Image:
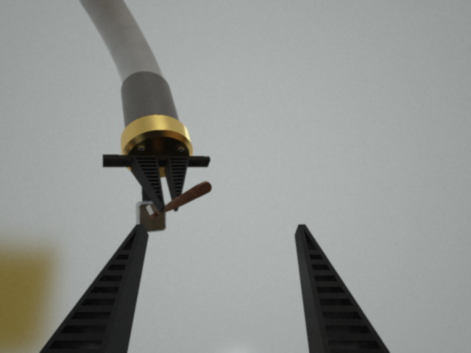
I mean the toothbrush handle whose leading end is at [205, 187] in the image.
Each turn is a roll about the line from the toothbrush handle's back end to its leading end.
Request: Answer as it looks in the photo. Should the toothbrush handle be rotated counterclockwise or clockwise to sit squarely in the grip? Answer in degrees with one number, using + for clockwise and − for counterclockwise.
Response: 21
